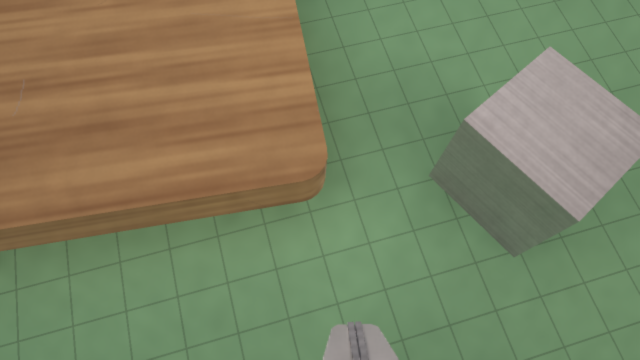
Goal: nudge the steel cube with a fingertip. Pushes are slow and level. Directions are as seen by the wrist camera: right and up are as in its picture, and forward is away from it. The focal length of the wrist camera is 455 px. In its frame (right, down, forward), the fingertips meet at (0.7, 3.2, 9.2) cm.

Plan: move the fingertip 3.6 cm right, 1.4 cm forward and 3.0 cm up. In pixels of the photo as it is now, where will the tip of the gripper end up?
(504, 186)

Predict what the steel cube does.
It slides along with almost no turn.
